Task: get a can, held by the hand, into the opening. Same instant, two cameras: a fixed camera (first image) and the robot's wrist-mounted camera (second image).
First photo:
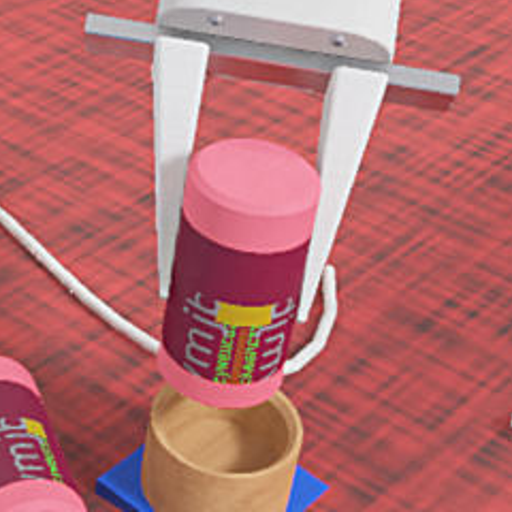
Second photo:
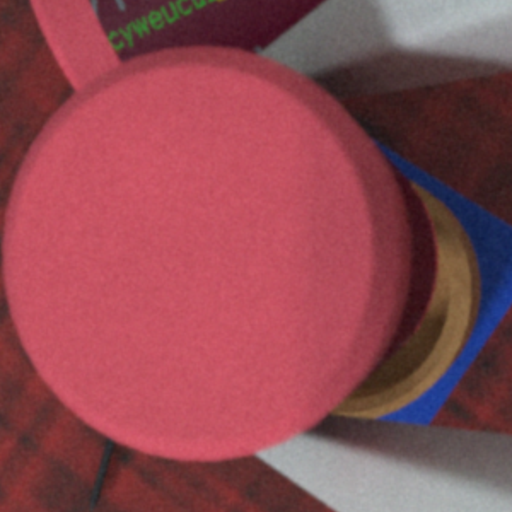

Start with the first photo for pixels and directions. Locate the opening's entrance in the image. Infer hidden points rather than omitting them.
(226, 421)
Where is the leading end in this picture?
(218, 371)
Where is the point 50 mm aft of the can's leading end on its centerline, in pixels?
(246, 225)
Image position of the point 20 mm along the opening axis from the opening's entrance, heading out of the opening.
(237, 368)
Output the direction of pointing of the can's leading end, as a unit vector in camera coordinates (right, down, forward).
[-0.12, 0.88, 0.46]
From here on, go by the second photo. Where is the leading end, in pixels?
(319, 261)
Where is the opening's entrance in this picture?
(337, 292)
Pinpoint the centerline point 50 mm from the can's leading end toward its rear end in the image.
(236, 258)
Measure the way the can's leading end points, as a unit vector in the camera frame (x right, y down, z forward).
[0.23, -0.06, 0.97]
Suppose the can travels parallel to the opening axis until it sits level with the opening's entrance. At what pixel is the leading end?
(341, 262)
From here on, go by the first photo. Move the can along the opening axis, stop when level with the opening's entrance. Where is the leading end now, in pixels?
(209, 416)
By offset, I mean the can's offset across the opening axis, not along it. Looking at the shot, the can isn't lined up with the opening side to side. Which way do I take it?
Right
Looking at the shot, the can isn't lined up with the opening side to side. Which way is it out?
Left
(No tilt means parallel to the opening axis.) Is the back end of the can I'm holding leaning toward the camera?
No.
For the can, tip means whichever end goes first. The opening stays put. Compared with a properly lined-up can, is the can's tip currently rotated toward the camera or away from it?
The tip is rotated 3° toward the camera.
